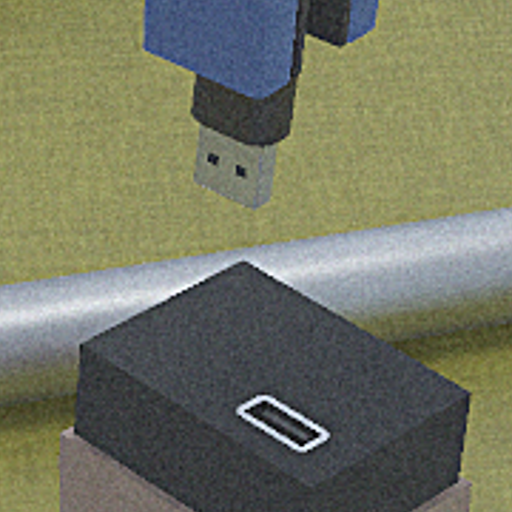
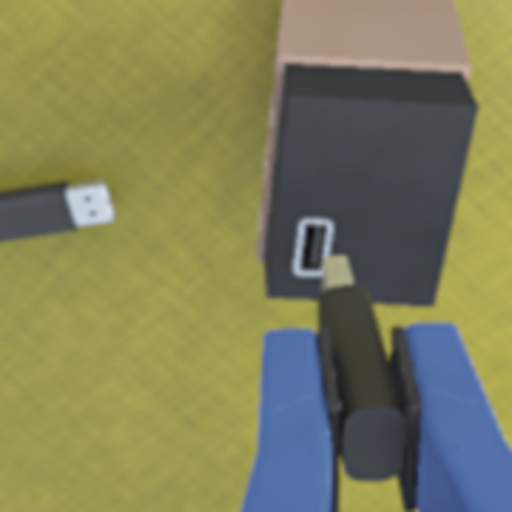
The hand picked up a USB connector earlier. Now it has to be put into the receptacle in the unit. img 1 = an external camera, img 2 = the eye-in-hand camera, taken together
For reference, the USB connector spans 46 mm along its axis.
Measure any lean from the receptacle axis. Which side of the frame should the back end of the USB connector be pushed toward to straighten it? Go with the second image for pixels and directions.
Left
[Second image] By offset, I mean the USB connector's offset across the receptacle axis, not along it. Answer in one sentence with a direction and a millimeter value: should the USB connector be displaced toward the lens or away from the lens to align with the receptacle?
It should be displaced 14 mm away from the lens.
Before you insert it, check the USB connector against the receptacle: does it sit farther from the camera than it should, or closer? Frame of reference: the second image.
Closer
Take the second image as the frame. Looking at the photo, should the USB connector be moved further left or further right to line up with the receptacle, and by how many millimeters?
Further left, 3 mm
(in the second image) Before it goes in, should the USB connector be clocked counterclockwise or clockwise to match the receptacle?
clockwise
